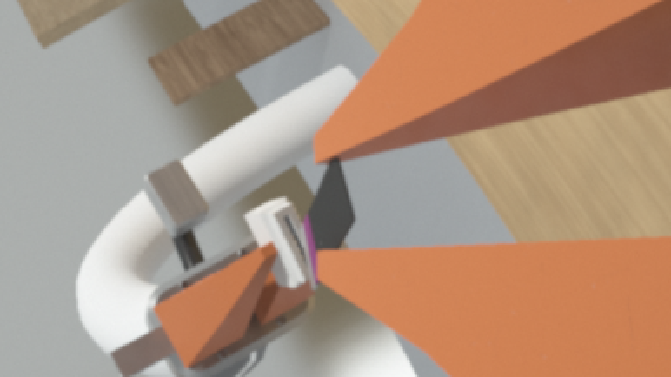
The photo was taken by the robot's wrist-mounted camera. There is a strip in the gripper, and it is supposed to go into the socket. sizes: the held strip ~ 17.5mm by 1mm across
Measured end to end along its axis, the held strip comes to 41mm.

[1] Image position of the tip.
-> [307, 259]

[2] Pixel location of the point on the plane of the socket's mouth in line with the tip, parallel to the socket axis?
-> [268, 259]

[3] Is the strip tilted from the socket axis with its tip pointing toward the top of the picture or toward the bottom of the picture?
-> down

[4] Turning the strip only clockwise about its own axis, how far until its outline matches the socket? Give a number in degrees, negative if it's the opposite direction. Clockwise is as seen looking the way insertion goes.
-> -24

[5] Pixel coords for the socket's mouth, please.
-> [298, 242]

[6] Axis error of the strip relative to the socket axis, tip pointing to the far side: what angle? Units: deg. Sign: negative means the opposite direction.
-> 9

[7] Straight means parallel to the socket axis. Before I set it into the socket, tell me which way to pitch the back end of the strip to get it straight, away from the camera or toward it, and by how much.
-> Away from the camera by 9°

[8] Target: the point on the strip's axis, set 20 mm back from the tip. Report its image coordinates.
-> [324, 226]

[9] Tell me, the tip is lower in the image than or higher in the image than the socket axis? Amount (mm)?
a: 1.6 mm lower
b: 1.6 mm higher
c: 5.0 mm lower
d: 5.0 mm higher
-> c

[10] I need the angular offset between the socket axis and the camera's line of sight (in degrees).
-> 22

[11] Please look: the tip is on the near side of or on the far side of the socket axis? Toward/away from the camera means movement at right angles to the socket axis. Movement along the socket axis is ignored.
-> near side

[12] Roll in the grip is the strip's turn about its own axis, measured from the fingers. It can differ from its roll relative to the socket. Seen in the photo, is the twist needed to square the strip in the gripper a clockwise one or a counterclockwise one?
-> It's a clockwise twist.

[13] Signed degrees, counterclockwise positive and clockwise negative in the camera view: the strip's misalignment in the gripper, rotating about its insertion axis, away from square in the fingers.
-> 6°
